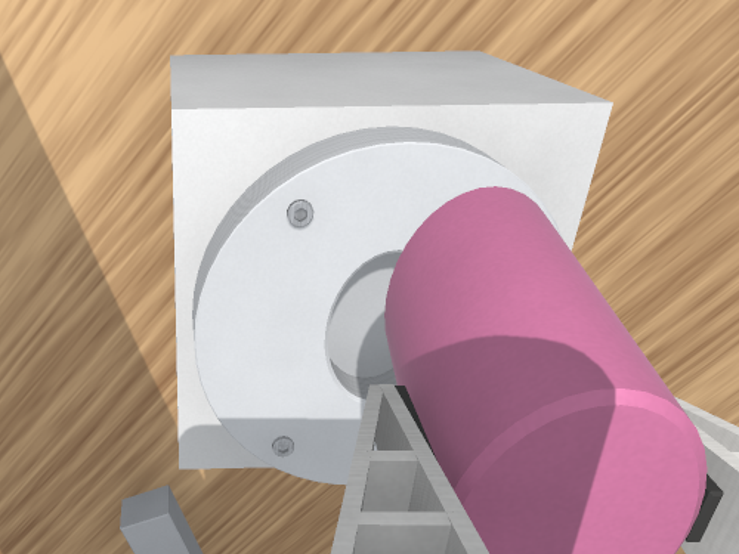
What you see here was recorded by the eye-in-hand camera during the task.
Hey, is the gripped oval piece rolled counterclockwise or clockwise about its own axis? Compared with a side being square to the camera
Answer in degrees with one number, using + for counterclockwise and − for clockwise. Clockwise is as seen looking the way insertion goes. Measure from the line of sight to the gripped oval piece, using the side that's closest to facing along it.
-30
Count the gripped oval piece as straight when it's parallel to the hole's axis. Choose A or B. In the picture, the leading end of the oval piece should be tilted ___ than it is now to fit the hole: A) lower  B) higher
A
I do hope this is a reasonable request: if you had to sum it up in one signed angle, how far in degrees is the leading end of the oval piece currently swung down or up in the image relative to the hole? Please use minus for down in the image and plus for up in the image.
+5°
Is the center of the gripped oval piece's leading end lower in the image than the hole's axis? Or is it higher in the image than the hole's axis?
Higher
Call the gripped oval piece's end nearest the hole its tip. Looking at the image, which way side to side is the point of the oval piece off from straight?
Right
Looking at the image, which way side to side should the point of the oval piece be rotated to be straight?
Left
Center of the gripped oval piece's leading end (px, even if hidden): [466, 296]
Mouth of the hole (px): [386, 332]
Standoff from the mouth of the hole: 47.6 mm
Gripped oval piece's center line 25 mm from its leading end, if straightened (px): [521, 363]
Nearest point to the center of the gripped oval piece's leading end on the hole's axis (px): [444, 437]
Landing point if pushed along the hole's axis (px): [398, 213]
